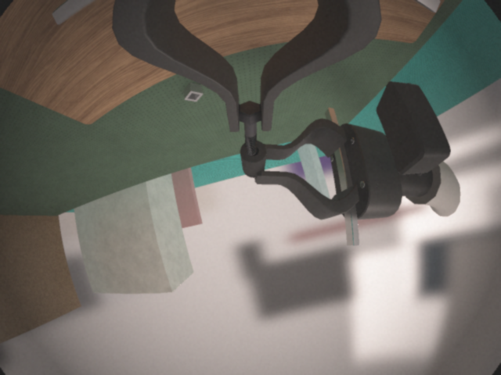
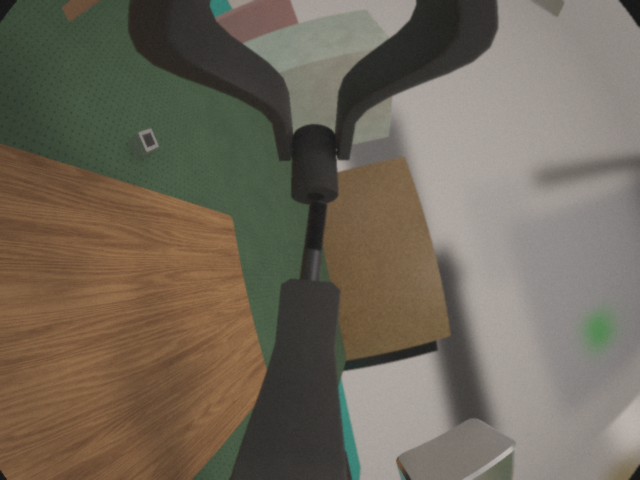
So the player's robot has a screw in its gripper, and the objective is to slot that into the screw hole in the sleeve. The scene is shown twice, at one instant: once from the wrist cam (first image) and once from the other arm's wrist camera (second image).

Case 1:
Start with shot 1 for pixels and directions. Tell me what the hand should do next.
Tilt the screw's back end 8° towards the camera, pivoting on its tip. Shift the screw 1.3 mm right and 1.3 mm away from the camera. Then slide it straight in.
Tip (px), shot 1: (251, 151)
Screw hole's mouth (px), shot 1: (253, 150)
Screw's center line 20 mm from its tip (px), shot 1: (250, 126)
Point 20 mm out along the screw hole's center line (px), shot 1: (253, 131)
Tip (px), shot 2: (318, 204)
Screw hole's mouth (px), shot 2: (314, 196)
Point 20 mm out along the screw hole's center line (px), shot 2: (315, 258)
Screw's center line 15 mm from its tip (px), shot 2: (312, 249)
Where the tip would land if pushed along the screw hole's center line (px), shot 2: (318, 198)
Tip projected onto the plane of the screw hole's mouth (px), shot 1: (251, 152)

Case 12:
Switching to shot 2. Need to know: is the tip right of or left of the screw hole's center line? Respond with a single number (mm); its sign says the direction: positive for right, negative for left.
+1.2

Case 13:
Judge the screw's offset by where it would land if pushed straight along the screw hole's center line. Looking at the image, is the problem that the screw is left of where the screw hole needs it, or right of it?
It's right of it.
